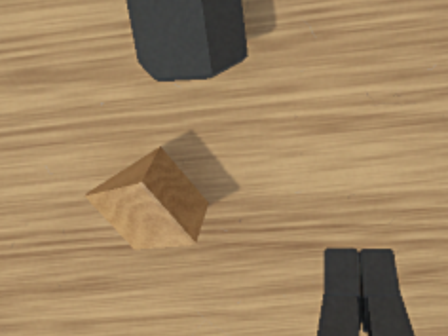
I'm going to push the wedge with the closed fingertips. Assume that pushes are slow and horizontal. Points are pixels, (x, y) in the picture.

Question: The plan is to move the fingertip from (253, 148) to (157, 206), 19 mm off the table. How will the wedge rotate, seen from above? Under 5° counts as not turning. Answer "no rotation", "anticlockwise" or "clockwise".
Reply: no rotation
